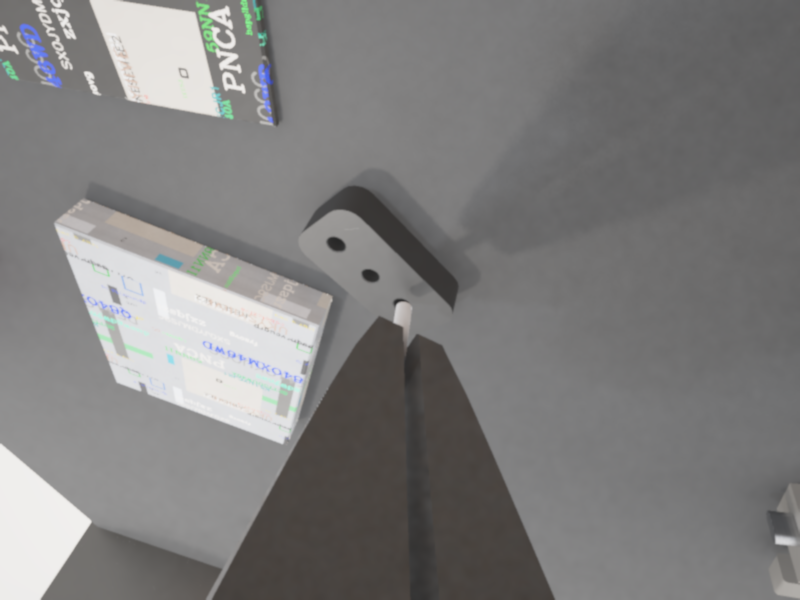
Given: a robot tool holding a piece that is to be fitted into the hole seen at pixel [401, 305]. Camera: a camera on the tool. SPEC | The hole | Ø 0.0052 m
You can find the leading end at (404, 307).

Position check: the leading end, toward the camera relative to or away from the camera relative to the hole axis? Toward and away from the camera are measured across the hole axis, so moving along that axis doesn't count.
Toward
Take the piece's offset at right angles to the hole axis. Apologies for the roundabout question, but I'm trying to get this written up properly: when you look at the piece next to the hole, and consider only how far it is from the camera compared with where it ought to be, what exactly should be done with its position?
Move it farther from the camera
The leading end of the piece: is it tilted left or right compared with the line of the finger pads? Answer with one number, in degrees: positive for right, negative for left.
0
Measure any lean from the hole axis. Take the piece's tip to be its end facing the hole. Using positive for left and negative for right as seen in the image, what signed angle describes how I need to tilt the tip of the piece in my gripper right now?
-6°
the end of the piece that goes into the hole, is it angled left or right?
left
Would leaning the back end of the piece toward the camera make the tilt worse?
Yes
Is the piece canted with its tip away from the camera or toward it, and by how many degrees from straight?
Tip away from the camera, 9°
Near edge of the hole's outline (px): (403, 299)
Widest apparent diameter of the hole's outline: 18 px
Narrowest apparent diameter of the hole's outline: 11 px
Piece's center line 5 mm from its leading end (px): (402, 319)
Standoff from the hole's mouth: 4.4 mm
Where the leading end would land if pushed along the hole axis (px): (407, 296)
